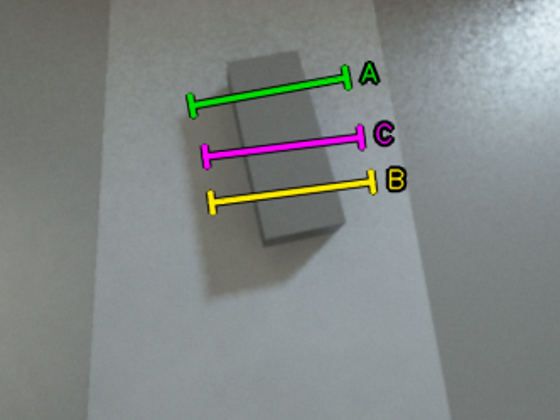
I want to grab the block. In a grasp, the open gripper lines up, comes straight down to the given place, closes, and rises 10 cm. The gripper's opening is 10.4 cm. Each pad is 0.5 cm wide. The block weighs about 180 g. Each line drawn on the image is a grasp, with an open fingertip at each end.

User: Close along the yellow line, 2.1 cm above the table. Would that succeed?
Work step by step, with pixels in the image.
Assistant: Open fingertips: [211, 202] and [372, 181]
Way in: clear.
The fingers overlap it by 1.3 cm from their tips.
Width at the pads: 5.0 cm
Once gripped, the pads press on it head-on.
Weight: about 180 g
Center of mass: [280, 145], 3.3 cm horizontally from the middle of where it's gripped
The pads can hold that.
Answer: Yes
